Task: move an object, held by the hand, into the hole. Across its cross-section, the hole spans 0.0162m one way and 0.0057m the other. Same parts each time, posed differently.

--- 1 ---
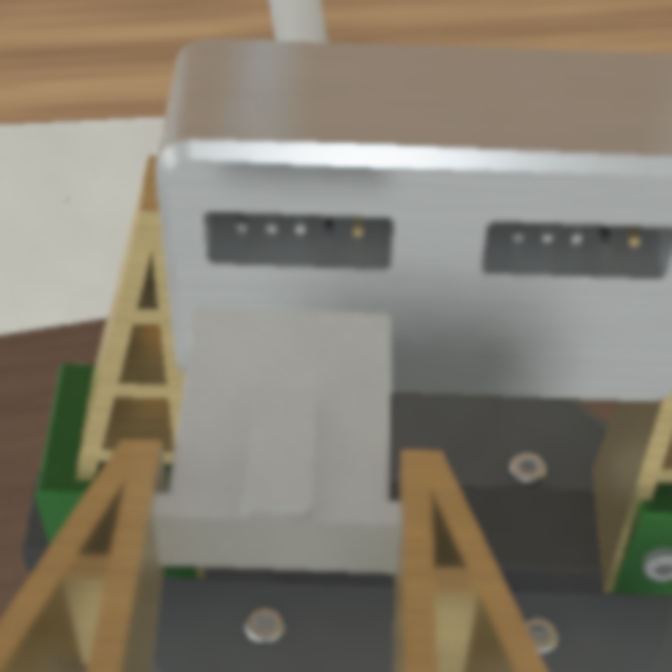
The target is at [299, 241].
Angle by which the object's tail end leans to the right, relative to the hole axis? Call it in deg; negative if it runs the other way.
0
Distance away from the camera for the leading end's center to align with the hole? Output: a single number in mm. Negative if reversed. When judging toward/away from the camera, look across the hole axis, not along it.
0.0
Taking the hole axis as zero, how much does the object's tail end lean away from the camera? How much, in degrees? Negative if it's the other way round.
0
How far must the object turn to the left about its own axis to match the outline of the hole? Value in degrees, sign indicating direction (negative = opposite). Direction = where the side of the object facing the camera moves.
0
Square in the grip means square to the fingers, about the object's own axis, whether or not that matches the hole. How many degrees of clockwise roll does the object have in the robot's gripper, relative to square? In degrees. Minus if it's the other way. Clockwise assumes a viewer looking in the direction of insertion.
0
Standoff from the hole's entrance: 11.4 mm

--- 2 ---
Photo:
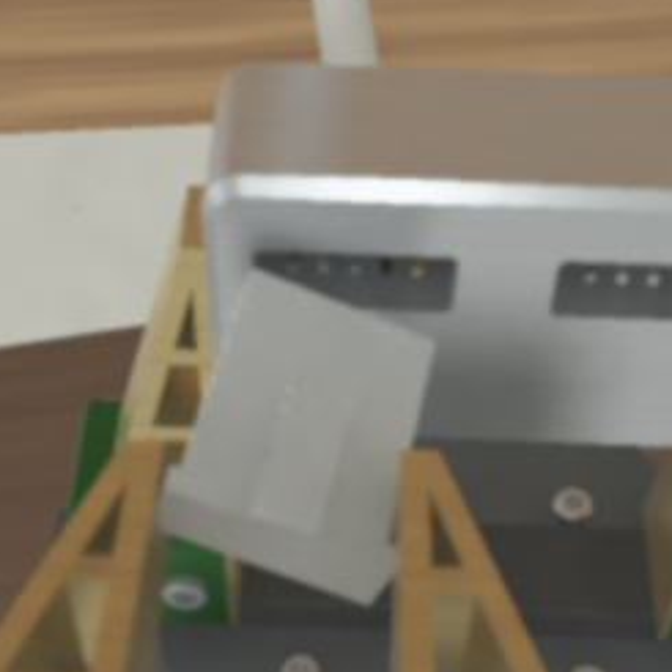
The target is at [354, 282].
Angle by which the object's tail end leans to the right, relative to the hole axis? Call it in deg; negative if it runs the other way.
-11
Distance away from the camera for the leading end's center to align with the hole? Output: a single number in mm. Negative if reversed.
-1.7
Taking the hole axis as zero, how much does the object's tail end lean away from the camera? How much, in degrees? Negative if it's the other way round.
+6
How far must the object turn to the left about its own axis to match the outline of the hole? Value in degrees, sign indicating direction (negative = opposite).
+18
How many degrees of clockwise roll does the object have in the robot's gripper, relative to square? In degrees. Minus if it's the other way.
+17
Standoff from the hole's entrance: 2.8 mm

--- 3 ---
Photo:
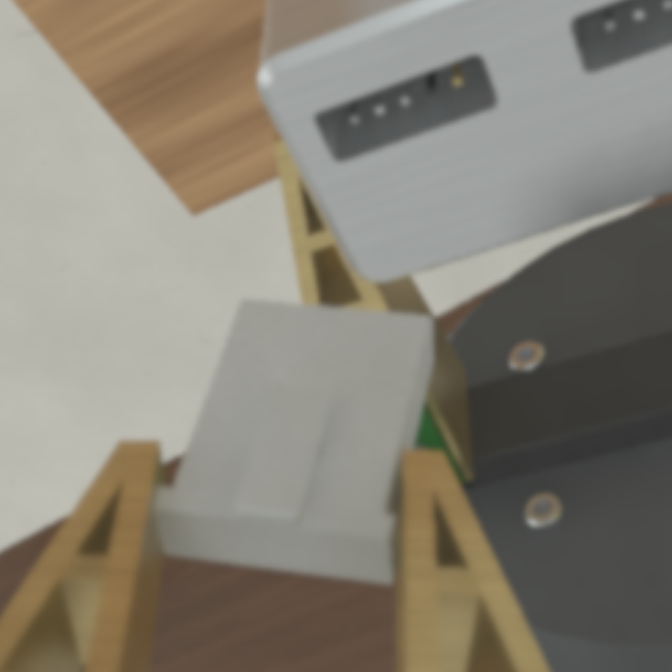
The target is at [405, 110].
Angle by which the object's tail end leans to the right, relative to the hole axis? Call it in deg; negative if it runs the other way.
-11
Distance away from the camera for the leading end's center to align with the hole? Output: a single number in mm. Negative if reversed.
-2.2
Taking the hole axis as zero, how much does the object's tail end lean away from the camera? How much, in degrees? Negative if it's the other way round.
+3
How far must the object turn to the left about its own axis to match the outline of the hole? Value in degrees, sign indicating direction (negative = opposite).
+19
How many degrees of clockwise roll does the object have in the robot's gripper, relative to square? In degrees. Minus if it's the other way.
-6
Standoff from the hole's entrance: 26.5 mm

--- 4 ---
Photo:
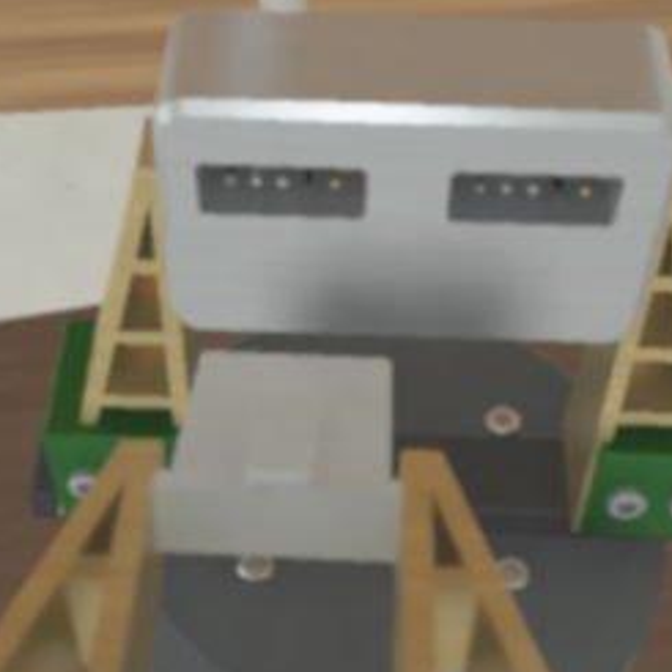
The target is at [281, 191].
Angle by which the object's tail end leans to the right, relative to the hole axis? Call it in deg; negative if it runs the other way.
-2
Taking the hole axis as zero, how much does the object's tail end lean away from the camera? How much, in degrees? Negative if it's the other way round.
-18
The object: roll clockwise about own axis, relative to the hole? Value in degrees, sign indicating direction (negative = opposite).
0
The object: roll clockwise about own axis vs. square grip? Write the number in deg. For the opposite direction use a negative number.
0
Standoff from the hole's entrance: 25.0 mm

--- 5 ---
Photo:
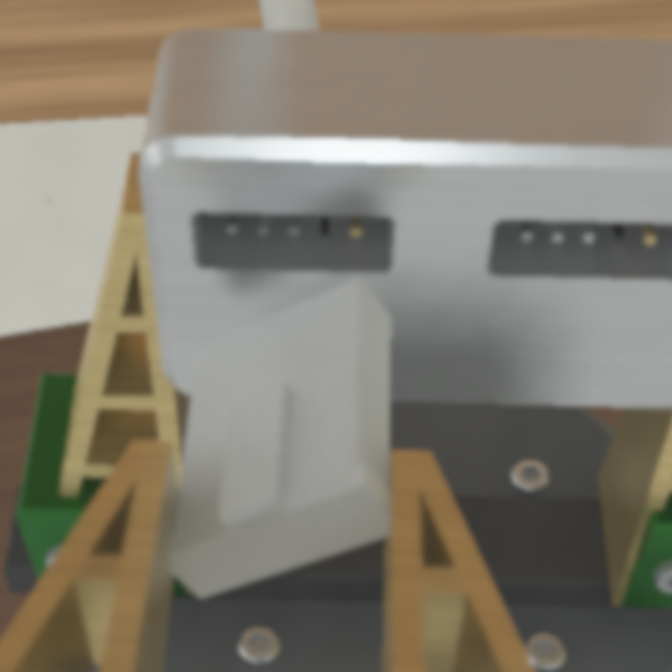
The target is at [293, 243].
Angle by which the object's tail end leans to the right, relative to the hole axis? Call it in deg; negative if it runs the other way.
-1
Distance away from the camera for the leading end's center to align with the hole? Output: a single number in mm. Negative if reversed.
-4.4
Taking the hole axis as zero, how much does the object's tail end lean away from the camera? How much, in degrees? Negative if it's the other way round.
0
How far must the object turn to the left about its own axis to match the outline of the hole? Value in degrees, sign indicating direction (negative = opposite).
-31
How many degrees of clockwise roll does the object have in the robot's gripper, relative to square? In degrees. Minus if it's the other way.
-31
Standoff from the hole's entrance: 5.6 mm

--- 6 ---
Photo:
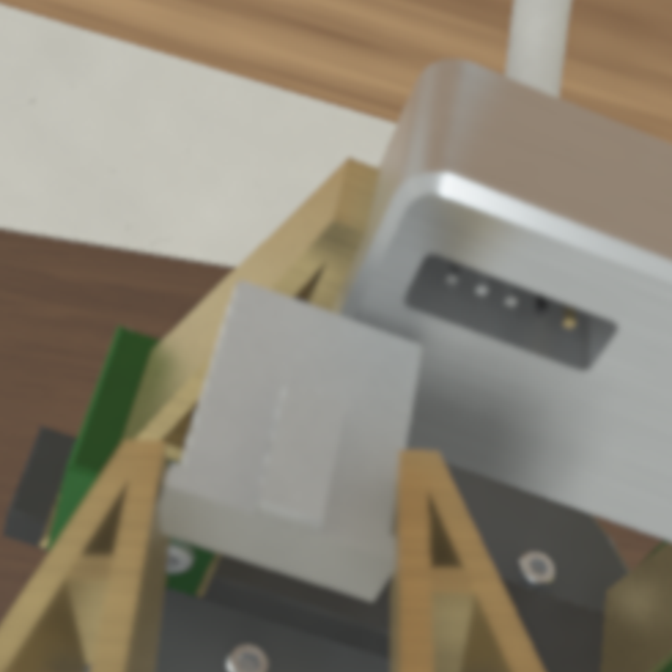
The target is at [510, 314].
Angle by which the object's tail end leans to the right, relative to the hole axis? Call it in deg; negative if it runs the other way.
-1
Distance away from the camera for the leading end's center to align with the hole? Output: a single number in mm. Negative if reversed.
-4.4
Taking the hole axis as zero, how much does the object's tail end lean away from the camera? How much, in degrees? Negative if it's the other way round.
+2
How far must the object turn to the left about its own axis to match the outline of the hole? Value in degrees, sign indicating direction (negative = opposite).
0
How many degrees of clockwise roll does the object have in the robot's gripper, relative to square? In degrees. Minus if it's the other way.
+17
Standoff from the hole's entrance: 0.2 mm

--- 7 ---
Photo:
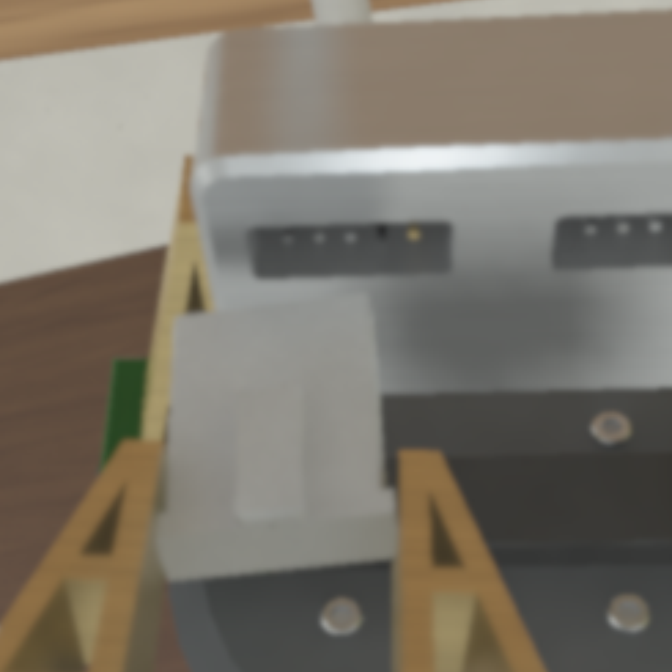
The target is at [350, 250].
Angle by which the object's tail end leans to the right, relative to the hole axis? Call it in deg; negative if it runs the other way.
+3
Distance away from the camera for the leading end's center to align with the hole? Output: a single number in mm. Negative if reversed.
-4.1
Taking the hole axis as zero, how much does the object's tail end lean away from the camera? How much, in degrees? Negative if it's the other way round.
-2
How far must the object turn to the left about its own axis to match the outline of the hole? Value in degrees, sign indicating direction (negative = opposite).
-4
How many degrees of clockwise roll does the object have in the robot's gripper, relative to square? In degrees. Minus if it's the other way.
-8
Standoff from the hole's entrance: 4.3 mm

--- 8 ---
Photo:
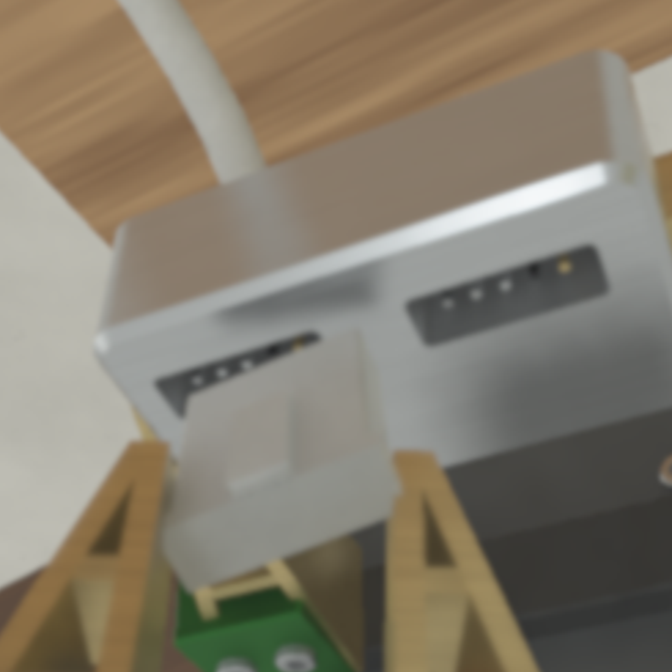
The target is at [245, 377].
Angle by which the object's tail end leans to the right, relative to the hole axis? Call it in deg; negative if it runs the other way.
+1
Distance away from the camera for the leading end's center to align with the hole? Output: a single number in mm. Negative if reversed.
+4.4
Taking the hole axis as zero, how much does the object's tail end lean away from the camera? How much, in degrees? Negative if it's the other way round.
-20
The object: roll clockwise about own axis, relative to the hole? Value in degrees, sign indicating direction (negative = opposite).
0
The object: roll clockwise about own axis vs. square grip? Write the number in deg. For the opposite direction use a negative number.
-25
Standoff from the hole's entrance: 5.0 mm
